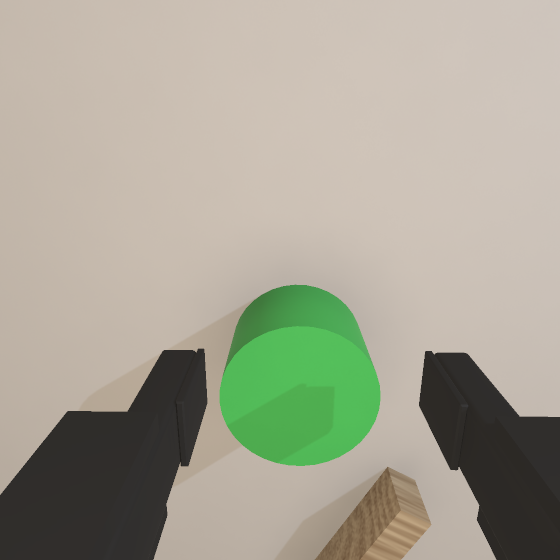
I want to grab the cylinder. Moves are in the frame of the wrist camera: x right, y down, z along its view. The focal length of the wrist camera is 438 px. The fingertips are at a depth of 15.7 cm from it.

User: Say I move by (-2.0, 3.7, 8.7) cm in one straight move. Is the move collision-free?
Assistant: No.
